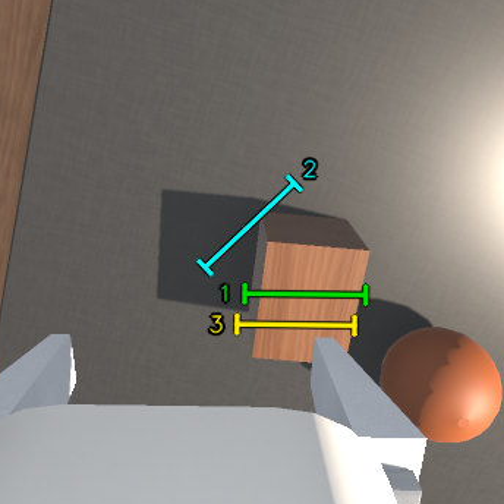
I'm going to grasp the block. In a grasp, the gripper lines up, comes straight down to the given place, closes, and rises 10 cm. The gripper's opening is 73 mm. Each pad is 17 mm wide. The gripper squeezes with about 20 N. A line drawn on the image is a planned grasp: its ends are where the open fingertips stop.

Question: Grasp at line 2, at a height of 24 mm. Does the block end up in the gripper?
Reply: No
